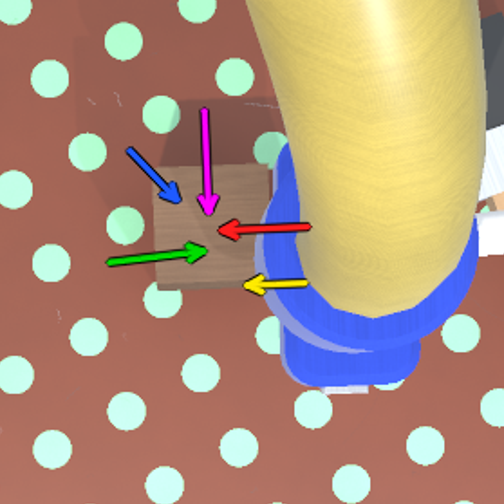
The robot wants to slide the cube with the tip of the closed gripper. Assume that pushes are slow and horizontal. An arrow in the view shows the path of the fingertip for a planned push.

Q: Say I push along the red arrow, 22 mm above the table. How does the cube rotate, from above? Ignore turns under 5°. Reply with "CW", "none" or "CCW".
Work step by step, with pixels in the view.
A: The push goes from (308, 226) to (221, 230).
In the view, it goes mostly left.
The center of mass is at (210, 229).
The push's line passes through the center of mass.
Pushing left, through the center of mass, slides it with almost no turn.
Answer: none
